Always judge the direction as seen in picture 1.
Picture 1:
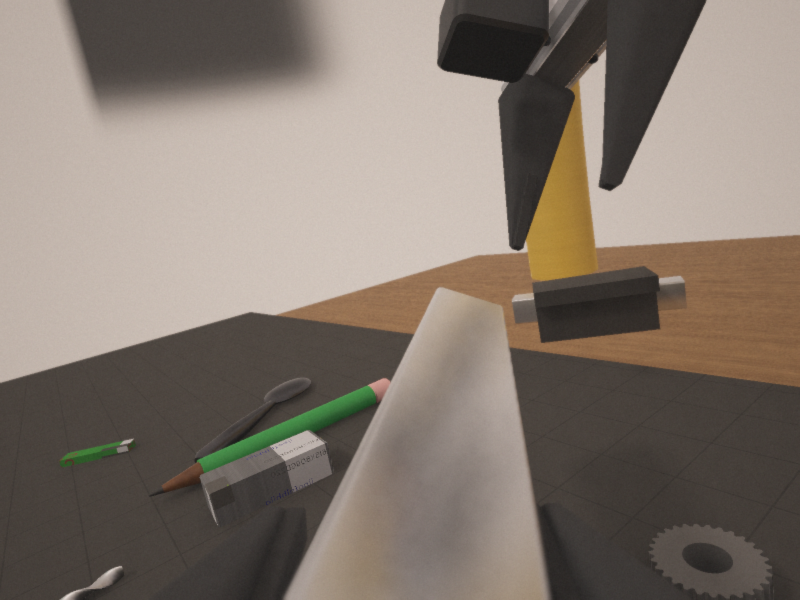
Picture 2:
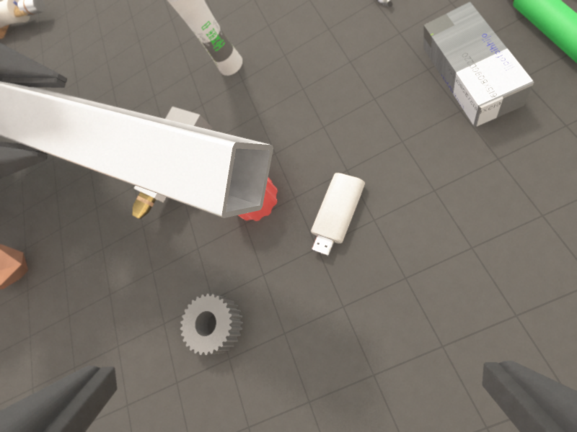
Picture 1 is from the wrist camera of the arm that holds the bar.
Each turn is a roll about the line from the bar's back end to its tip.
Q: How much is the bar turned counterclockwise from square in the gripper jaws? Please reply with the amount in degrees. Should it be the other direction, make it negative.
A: -17
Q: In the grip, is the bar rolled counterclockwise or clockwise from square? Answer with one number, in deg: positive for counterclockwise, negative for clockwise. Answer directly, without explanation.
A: -17
